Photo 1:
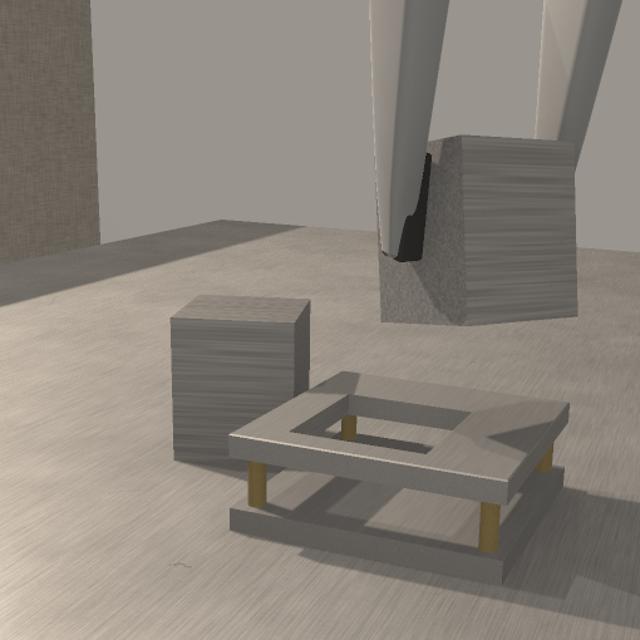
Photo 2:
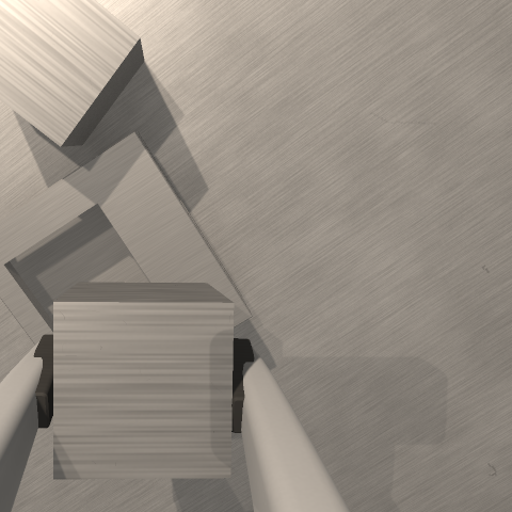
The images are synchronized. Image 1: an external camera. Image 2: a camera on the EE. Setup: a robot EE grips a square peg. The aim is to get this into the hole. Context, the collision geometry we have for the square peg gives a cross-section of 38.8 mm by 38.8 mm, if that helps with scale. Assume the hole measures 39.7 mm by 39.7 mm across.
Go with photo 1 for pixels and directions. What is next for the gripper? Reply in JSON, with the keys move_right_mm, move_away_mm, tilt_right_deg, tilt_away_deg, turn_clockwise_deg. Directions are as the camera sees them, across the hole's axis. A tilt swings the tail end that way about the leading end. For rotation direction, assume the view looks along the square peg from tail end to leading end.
{"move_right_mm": -25.0, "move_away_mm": -3.7, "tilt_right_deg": 4, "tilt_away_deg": -9, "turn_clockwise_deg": -34}
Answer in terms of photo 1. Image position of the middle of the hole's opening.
(384, 421)
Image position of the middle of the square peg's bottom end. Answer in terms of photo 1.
(478, 319)
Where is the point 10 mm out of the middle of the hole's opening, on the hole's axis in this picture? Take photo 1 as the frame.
(385, 387)
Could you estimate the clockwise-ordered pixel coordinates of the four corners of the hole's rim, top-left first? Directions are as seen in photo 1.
(288, 431), (348, 394), (472, 412), (426, 454)
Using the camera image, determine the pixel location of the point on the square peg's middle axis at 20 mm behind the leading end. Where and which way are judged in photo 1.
(475, 247)
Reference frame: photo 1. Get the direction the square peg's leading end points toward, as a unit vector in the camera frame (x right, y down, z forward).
[0.04, 1.00, 0.09]
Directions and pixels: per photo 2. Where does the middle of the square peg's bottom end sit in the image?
(142, 346)
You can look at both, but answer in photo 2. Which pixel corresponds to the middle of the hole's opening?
(82, 281)
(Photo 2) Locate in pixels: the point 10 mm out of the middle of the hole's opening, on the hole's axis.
(78, 288)
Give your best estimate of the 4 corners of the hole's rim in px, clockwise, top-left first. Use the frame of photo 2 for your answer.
(3, 264), (97, 203), (160, 297), (68, 353)
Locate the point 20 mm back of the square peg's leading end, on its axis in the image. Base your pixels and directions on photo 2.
(142, 361)
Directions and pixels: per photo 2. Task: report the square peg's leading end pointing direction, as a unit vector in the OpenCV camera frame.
[-0.04, -0.06, 1.00]
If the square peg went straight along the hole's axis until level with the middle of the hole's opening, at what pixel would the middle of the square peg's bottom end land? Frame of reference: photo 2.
(145, 315)
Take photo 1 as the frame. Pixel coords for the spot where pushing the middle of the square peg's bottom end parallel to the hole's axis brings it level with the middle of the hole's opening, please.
(472, 421)
